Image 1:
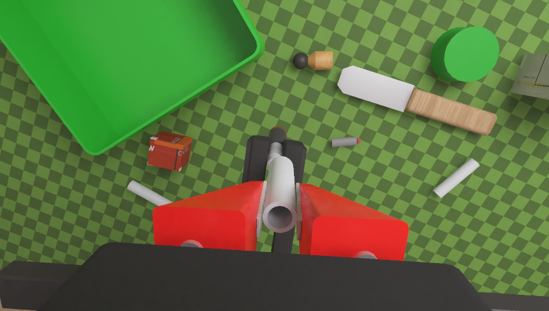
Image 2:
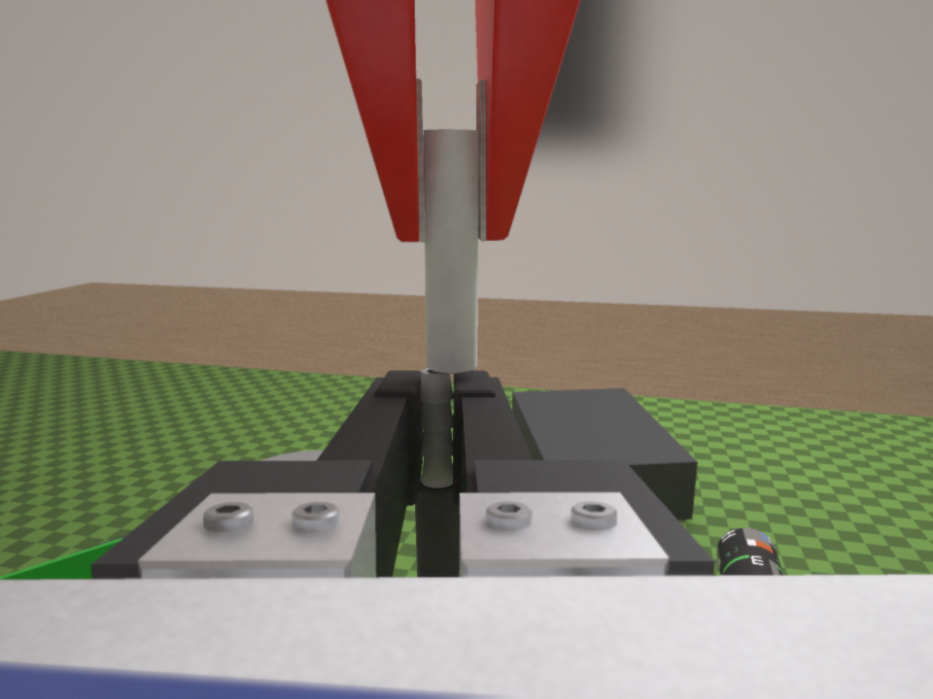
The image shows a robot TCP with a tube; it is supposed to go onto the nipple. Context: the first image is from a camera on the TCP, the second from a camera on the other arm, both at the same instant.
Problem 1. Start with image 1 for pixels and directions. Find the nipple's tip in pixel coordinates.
(273, 164)
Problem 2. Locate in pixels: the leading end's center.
(281, 167)
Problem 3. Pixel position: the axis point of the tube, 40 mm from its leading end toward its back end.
(280, 204)
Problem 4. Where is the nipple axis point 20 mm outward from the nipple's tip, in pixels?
(271, 179)
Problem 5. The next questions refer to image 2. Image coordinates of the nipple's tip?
(435, 370)
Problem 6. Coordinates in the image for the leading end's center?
(451, 366)
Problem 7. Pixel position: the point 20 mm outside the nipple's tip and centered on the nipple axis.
(433, 282)
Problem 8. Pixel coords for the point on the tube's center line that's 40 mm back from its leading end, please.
(451, 180)
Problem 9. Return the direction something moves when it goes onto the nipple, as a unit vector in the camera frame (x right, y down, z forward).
[0.01, 0.96, 0.28]
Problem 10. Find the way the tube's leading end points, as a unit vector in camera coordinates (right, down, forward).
[-0.01, 0.96, 0.29]
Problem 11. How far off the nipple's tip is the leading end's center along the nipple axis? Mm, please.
1.2 mm
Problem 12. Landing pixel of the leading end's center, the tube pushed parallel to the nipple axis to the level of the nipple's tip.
(451, 371)
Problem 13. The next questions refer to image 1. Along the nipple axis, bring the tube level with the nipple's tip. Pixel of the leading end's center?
(281, 166)
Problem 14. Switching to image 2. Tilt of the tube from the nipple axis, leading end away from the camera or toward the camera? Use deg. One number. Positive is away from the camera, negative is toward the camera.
0
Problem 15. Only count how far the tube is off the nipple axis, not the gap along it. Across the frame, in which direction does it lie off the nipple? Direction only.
right
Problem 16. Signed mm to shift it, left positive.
3.6 mm
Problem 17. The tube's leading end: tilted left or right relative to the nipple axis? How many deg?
left, 1°
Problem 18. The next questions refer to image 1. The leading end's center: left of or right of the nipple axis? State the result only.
right
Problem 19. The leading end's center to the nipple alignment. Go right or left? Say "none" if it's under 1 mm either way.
left
